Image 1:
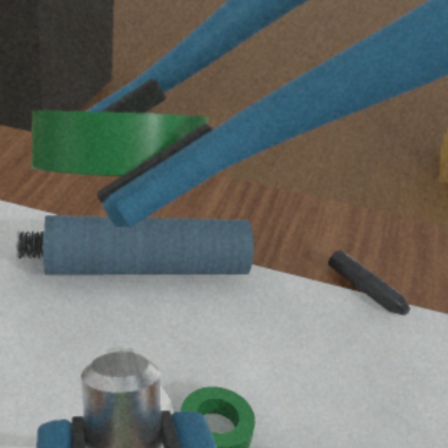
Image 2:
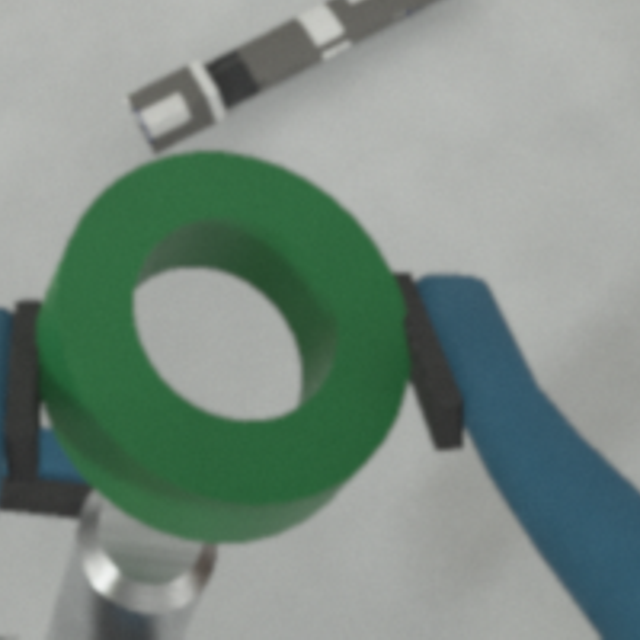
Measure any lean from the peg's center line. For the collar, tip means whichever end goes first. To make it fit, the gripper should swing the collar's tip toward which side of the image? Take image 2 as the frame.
Right

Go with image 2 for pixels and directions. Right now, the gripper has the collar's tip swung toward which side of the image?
Left

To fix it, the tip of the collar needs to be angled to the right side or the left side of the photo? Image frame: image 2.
It needs to be angled to the right side.

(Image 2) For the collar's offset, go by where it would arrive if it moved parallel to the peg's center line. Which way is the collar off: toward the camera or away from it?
Toward the camera, 1.3 mm.

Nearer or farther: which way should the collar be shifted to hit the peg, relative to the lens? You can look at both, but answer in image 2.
Farther

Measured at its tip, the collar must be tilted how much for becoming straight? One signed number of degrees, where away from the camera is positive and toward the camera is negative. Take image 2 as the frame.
-3.1°
